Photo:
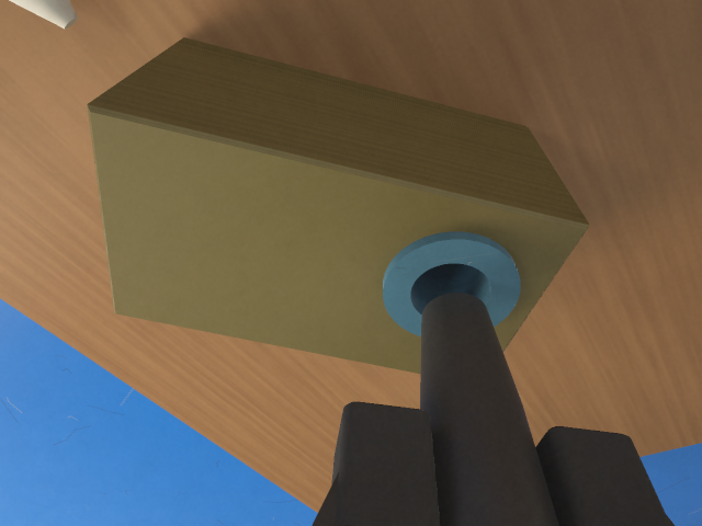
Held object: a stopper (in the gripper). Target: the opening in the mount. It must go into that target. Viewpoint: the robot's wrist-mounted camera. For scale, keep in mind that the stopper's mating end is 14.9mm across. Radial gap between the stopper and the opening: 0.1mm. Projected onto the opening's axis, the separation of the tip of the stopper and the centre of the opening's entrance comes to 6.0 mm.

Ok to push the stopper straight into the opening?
Yes. It's lined up and straight, so guide it straight in.
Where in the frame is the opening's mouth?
[450, 294]
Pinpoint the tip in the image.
[454, 316]
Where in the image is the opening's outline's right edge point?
[491, 288]
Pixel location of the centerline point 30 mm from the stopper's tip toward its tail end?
[482, 481]
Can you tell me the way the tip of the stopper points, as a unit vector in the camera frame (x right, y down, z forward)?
[0.06, -0.62, 0.78]
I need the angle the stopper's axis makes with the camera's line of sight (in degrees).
46 degrees
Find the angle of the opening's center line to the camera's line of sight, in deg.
43 degrees
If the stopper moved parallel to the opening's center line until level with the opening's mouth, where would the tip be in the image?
[450, 294]
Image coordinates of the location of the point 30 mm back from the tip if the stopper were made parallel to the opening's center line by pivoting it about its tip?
[482, 481]
